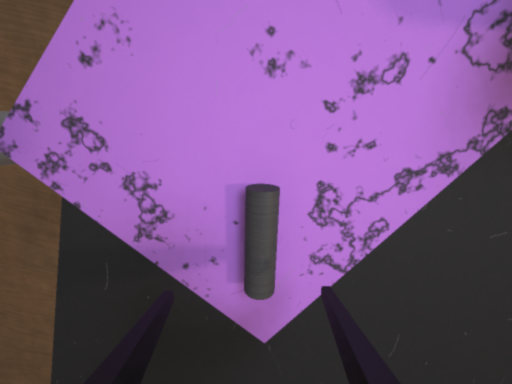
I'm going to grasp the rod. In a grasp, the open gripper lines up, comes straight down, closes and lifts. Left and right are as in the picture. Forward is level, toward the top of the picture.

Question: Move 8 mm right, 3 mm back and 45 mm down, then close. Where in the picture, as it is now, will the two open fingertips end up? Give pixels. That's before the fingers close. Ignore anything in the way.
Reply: [204, 258] and [316, 255]

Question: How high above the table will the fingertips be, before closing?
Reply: 12 mm

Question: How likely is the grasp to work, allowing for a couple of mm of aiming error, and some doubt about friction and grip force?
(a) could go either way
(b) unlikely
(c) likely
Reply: c

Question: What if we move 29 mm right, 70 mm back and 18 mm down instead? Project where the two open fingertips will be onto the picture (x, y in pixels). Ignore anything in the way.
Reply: [229, 358] and [346, 355]
